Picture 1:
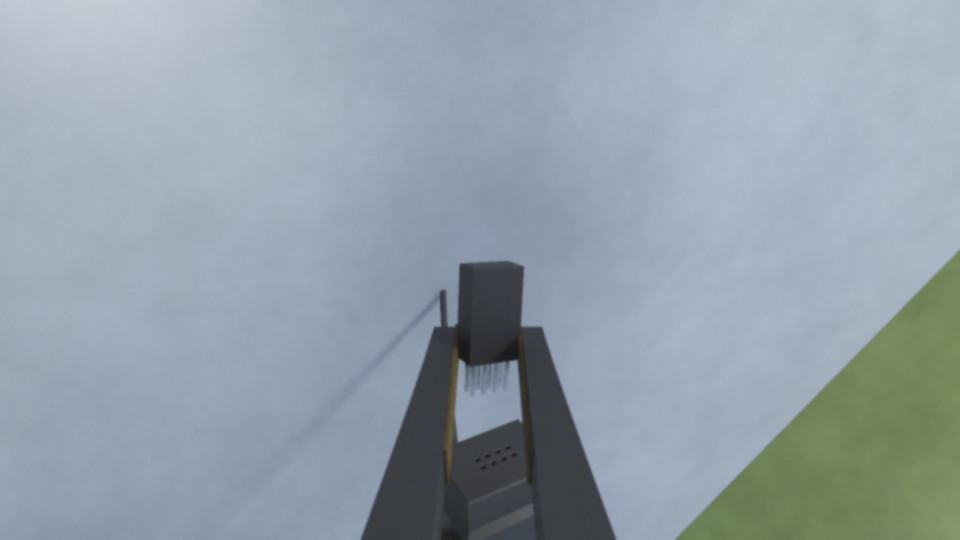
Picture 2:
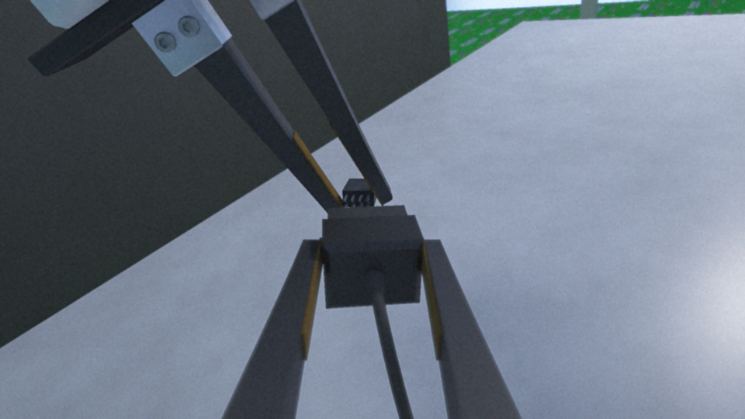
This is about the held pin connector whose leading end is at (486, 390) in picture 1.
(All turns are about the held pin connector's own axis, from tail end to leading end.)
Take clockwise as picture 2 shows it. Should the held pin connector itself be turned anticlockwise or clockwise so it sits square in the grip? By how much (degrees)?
28° anticlockwise
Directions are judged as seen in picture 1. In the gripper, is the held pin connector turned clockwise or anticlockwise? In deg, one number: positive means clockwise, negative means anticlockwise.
-28
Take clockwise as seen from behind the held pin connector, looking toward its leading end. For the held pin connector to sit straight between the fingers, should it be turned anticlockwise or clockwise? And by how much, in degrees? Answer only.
28° clockwise
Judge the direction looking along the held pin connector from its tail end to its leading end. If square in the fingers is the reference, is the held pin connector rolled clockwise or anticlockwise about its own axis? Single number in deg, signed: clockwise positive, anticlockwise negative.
-28
